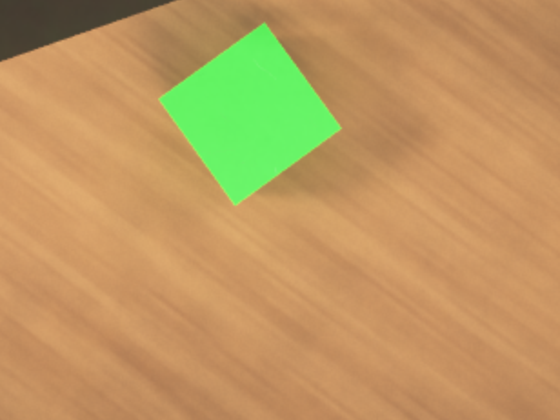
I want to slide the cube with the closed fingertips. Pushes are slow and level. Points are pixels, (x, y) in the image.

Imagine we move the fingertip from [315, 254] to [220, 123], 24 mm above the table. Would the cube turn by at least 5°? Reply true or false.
true
